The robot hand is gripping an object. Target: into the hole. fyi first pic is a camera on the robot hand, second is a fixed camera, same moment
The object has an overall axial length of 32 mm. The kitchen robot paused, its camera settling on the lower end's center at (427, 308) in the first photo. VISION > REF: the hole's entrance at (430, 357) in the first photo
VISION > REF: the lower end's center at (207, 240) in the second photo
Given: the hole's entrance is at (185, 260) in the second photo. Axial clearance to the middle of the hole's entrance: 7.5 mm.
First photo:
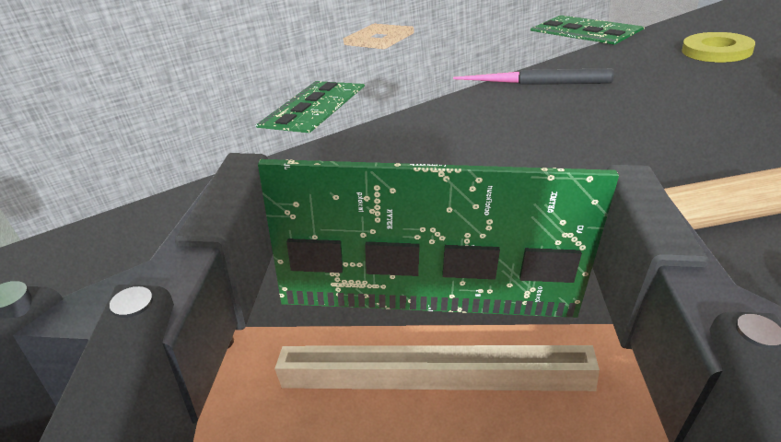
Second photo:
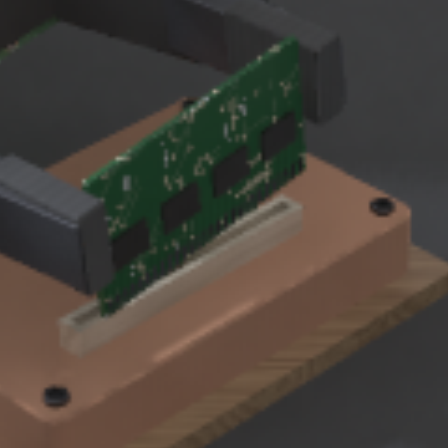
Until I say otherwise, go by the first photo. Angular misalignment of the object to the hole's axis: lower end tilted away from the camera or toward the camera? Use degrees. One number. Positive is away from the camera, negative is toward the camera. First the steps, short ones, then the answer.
If it were straight, the object would be seen about 46° from end-on
It's seen about 45° from end-on
Its back end leans 46 - 45 = 1° toward the camera, so its lower end points away from the camera
Answer: 1
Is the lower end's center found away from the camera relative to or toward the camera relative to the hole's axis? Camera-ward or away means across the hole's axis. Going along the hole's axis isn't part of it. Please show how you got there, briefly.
The first photo: lower end at (427, 308), hole at (430, 357)
The second photo: lower end at (207, 240), hole at (185, 260)
Let g be the gap along the axis, d the offset away from the first photo's camera, and s the offset to the right in the first photo
s ≈ 0.5 mm
In the first photo it looks 9.3 mm out along the axis: 0.65 g + 0.76 d = 9.3
In the second photo it looks 3.9 mm out along the axis: 0.82 g - 0.35 d - 0.45 s = 3.9
Solving: g = 7.5 mm, d = 5.8 mm
Answer: away
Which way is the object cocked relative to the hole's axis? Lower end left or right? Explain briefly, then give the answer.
Lower end at (427, 308)
30 mm back along its center line: (434, 178)
If it were straight, that would be at (412, 177)
The difference has a component of 21.6 px right
At about 6.12 px/mm, that's 21.6 / 6.12 = 3.5 mm
Its back end leans asin(3.5 / 30) = 7° that way, so its lower end points left
Answer: left
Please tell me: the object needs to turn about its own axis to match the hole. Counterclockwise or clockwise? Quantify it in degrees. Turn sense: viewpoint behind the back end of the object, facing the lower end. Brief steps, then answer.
Across its lower end, its midline runs from (286, 302) to (572, 315)
Matched to the hole, that would run from (287, 298) to (573, 319)
So it's rolled about 2° counterclockwise
Answer: clockwise, 2°
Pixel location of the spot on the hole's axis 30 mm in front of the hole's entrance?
(416, 234)
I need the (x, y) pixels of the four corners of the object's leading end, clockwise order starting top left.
(287, 299), (571, 312), (572, 318), (285, 305)
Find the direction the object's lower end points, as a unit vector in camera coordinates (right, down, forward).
[0.00, 0.81, 0.59]
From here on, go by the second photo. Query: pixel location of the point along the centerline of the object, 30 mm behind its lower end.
(193, 116)
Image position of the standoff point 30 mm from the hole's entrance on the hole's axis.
(185, 131)
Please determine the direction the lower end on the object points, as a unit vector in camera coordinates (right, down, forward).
[0.08, 0.78, 0.62]
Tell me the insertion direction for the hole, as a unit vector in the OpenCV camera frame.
[-0.01, 0.83, 0.56]
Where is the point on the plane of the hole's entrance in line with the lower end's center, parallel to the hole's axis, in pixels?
(206, 272)
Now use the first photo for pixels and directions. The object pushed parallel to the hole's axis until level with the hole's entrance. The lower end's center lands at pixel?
(430, 334)
